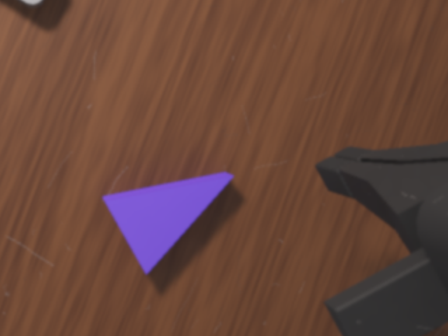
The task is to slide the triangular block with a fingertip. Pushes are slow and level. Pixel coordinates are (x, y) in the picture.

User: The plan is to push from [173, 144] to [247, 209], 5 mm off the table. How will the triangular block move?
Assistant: It slides, and turns clockwise by about 35° (seen from above).
